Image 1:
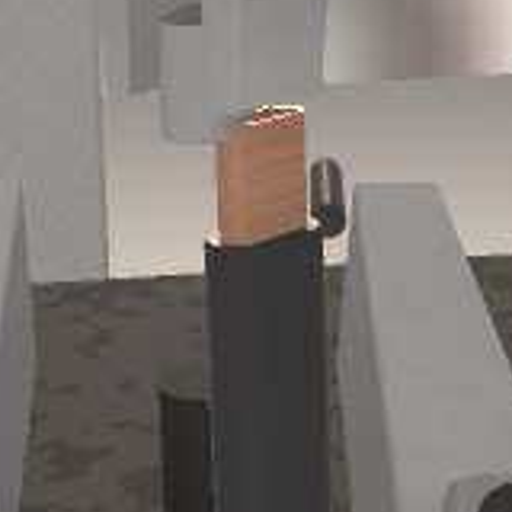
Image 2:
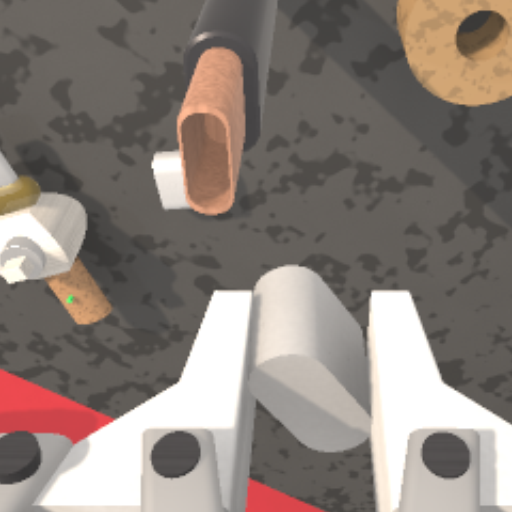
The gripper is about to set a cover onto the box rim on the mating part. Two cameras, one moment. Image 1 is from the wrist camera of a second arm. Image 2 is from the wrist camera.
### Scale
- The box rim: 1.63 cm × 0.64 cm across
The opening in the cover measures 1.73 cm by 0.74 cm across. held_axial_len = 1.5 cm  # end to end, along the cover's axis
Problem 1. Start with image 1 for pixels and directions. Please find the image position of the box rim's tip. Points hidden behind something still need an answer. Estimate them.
[259, 115]

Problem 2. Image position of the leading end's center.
[209, 126]

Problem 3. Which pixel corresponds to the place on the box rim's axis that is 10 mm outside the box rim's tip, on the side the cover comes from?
[257, 50]

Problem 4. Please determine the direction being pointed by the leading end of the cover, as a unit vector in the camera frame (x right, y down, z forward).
[0.02, 1.00, 0.10]

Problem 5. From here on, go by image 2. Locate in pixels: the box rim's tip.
[206, 162]

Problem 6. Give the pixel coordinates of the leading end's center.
[309, 313]

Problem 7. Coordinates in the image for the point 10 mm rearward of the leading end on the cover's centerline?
[311, 370]

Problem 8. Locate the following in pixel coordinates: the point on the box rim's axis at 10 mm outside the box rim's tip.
[194, 209]

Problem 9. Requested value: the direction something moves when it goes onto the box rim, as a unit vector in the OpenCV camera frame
[-0.01, -0.54, 0.84]

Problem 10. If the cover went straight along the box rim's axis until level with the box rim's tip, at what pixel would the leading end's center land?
[310, 292]

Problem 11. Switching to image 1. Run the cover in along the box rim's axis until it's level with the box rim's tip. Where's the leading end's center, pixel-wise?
[210, 157]

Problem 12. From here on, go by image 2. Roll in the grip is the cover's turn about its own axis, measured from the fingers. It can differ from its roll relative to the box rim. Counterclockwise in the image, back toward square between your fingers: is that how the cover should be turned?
No

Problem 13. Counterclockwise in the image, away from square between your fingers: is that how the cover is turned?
Yes

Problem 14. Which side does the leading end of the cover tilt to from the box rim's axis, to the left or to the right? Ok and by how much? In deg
1° left

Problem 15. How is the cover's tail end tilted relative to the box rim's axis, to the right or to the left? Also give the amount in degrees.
1° right

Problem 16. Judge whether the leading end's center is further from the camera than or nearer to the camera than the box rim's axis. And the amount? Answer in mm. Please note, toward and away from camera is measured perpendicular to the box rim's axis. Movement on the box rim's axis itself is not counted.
20.7 mm further

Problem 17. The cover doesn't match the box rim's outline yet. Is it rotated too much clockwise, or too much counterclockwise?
It's rotated too much counterclockwise.

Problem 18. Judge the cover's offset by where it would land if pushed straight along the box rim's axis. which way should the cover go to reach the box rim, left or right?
left

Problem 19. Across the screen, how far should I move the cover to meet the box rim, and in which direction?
15.8 mm to the left
